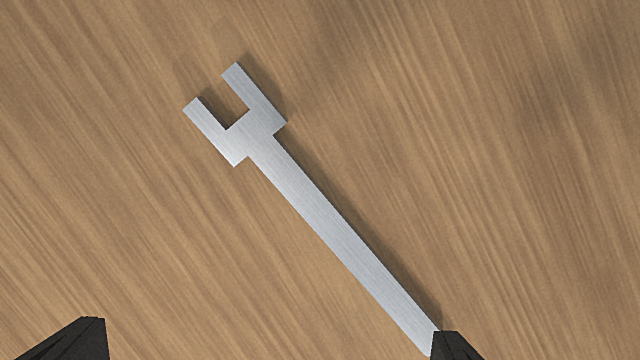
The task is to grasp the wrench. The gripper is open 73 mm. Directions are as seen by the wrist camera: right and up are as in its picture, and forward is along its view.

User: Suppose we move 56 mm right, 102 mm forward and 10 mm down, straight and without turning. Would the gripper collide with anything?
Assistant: Yes

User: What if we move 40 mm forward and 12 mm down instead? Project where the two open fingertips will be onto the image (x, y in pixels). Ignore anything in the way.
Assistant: [174, 334] and [395, 342]
